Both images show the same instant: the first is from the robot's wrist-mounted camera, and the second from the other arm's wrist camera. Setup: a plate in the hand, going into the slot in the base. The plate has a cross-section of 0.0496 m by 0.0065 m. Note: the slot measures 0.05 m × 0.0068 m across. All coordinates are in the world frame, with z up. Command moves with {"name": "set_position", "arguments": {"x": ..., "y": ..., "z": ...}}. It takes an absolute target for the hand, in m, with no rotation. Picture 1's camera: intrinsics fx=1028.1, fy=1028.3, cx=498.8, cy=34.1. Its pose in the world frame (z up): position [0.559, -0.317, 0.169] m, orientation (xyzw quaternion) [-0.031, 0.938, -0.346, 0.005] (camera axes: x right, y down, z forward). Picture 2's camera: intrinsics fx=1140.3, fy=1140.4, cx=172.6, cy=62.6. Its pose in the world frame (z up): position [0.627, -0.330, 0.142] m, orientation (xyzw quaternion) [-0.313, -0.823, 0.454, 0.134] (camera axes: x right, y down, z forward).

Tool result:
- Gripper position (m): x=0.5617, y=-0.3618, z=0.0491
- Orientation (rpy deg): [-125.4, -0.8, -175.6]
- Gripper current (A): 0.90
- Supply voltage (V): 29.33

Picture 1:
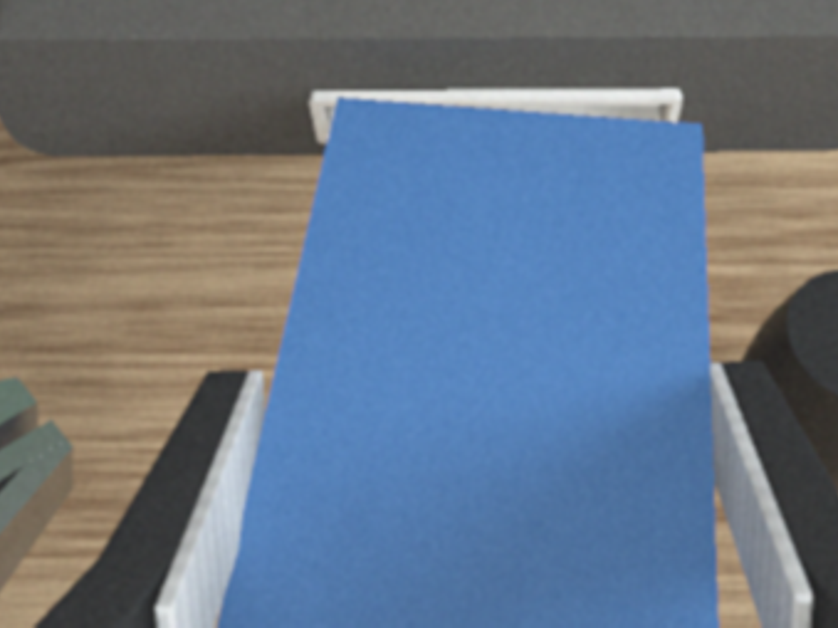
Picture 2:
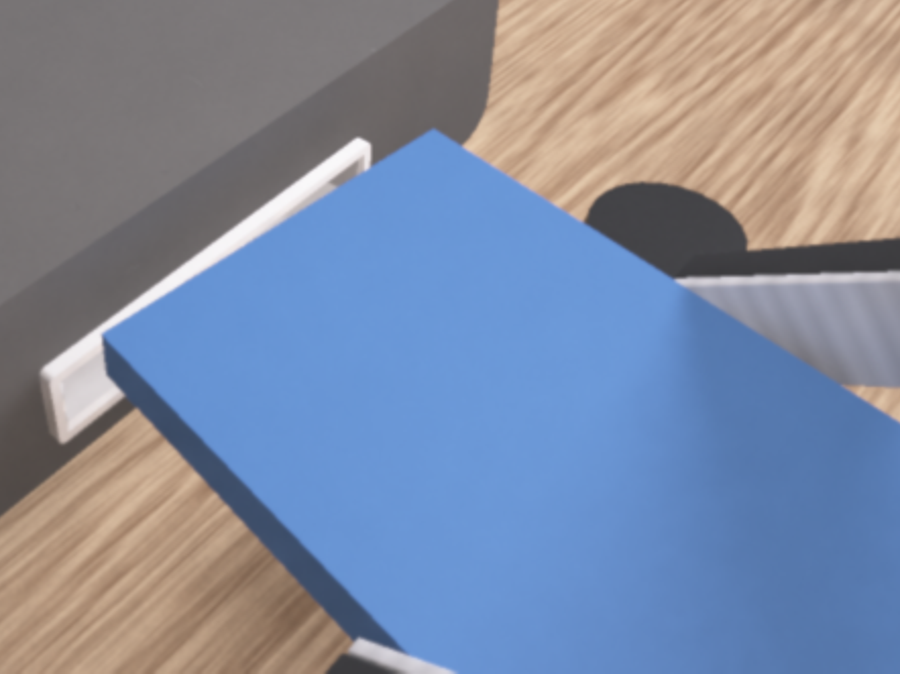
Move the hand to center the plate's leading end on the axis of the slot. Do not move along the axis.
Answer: {"name": "set_position", "arguments": {"x": 0.5645, "y": -0.3616, "z": 0.0412}}
